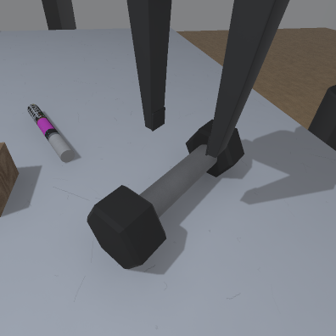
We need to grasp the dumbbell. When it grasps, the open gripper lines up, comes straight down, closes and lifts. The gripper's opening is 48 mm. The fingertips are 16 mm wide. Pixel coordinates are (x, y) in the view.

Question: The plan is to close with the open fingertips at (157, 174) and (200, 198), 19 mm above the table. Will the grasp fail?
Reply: No.
